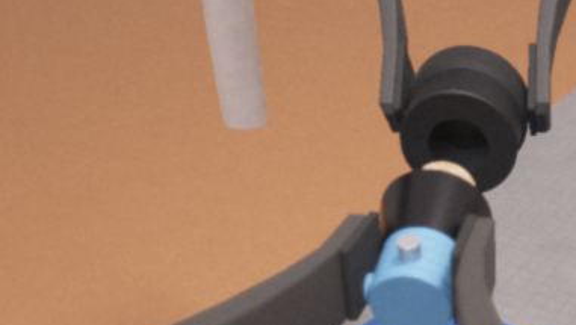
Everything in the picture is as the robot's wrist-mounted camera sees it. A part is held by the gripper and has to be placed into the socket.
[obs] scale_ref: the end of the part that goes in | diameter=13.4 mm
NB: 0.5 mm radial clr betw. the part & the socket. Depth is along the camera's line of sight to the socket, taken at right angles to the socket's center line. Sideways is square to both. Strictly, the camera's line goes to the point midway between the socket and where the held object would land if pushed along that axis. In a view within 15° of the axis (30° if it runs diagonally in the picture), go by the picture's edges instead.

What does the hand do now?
It's lined up and straight, so push it straight in.
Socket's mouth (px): [458, 146]
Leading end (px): [445, 187]
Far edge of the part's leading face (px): [438, 210]
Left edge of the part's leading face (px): [416, 178]
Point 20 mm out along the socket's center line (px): [444, 192]
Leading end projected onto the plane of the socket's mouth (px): [458, 144]
